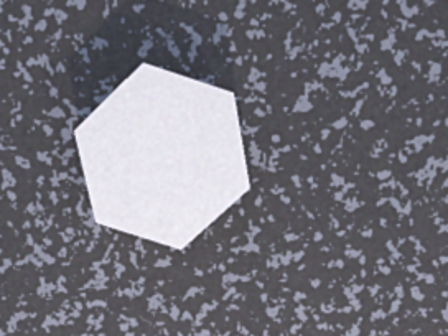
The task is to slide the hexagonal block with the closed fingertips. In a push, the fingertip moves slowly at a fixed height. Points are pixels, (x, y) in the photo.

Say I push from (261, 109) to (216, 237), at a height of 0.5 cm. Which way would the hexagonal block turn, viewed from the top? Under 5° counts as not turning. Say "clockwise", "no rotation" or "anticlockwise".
clockwise
